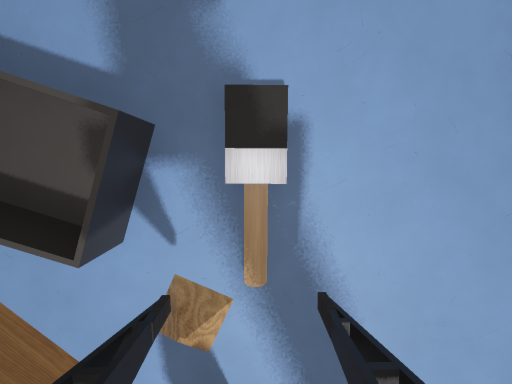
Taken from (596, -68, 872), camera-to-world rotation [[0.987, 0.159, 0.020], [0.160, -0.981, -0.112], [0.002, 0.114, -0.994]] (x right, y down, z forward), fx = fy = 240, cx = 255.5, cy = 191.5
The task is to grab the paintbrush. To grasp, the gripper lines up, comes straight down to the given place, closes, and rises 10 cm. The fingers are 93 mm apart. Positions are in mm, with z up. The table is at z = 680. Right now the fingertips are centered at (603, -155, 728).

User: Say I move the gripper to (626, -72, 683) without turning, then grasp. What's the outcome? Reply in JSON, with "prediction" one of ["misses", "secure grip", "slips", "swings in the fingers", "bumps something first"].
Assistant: {"prediction": "bumps something first"}

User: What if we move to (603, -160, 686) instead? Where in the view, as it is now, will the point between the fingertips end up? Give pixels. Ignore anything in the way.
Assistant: (245, 278)

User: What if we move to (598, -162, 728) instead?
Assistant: (233, 310)

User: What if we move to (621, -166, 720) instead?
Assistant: (267, 313)
